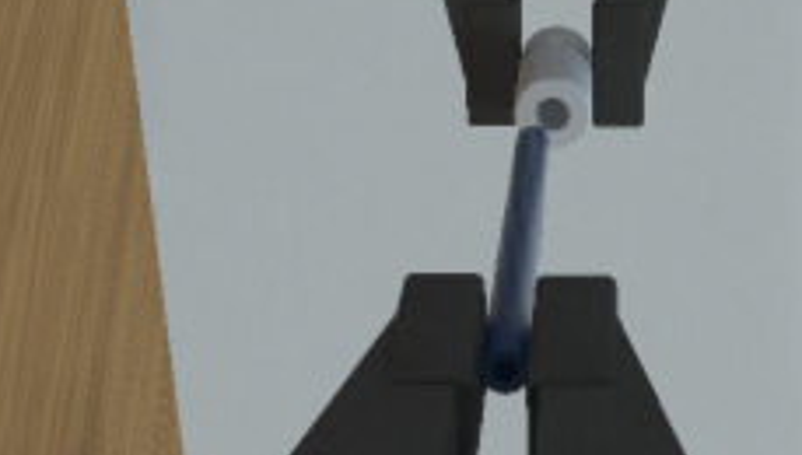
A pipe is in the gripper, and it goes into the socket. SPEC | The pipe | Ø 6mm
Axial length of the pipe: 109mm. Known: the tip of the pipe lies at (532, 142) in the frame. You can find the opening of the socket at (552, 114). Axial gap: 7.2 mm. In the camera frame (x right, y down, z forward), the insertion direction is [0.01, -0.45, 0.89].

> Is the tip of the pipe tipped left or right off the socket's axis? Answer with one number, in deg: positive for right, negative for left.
0
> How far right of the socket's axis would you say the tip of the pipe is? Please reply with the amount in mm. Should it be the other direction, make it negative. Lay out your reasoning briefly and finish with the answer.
Tip at (532, 142), socket at (552, 114)
Gap along the axis ≈ 7.2 mm
Pushed straight in, it lands at (534, 126)
Its miss has a component of 16.8 px left
Scale that way ≈ 5.5 px/mm
Offset = 16.8 / 5.5 = 3.1 mm
Answer: -3.1
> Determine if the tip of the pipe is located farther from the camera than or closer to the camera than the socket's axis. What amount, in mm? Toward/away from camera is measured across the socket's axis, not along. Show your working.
Tip at (532, 142), socket at (552, 114)
Gap along the axis ≈ 7.2 mm
Pushed straight in, it lands at (534, 126)
Its miss has a component of 13.1 px farther from the camera
Scale that way ≈ 5.06 px/mm
Offset = 13.1 / 5.06 = 2.6 mm
Answer: farther, 2.6 mm
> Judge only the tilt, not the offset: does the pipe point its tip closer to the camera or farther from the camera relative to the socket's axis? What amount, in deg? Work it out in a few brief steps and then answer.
If it were straight, the pipe would be seen about 24° from end-on
It's seen about 14° from end-on
Its rear end leans 24 - 14 = 10° closer to the camera, so its tip points farther from the camera
Answer: farther, 10 degrees
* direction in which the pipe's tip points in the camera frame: [-0.01, -0.29, 0.96]
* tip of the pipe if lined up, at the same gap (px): (551, 130)
